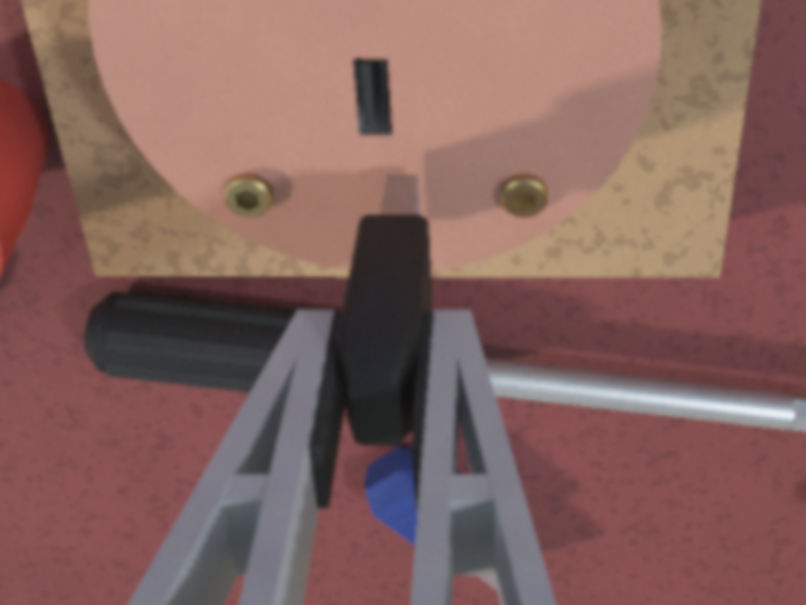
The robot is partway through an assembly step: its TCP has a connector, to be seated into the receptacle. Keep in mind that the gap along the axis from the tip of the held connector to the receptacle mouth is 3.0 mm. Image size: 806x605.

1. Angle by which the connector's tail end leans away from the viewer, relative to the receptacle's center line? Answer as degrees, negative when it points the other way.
-0.2
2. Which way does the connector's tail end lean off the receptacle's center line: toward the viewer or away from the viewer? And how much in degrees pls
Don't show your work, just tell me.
Toward, 0.2 degrees
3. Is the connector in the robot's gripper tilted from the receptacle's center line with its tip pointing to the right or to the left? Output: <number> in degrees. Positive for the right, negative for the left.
+0.4
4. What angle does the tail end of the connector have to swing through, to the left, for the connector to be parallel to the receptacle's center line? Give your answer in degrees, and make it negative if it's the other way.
-0.4
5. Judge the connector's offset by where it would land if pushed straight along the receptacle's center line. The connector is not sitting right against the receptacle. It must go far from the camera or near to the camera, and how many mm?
Near to the camera, by 15.6 mm.
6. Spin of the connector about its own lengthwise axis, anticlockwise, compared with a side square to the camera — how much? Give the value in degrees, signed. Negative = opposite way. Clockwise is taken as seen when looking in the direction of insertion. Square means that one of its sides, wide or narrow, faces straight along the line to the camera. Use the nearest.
+9.1
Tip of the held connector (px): (404, 208)
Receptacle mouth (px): (373, 97)
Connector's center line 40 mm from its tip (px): (376, 414)
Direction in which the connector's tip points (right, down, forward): [0.01, -0.57, 0.82]
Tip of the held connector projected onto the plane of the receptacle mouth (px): (405, 196)
